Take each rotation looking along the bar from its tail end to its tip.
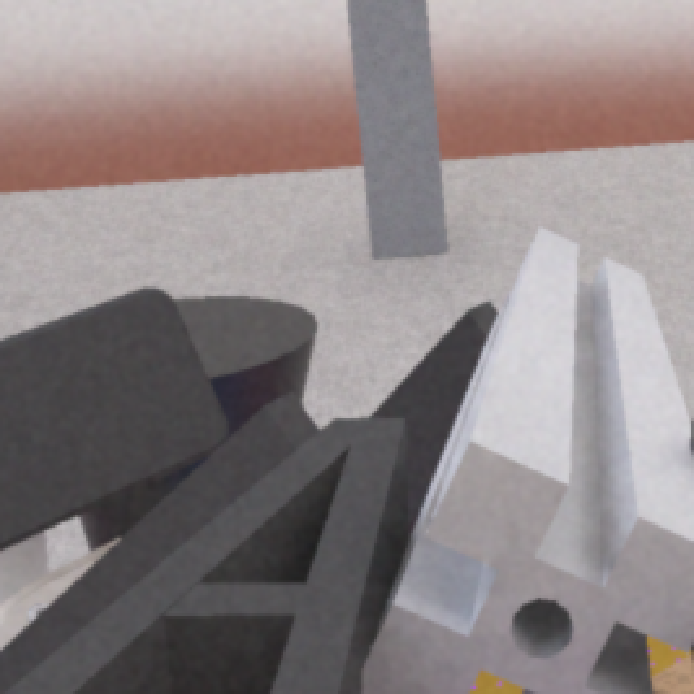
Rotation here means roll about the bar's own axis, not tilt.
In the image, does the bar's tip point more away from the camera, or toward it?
away
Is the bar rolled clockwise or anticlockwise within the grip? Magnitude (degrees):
24 degrees clockwise
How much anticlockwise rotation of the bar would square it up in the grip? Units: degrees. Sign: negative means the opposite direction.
24
